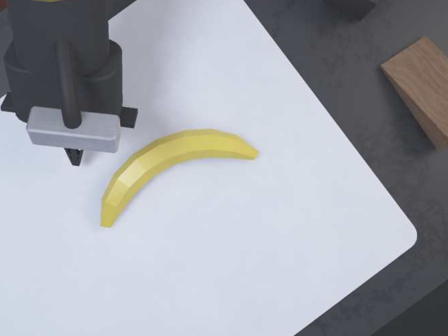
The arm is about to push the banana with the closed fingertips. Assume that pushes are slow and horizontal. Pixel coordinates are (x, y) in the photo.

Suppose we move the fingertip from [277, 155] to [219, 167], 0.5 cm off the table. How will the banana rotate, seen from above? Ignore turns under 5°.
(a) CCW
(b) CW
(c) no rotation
c
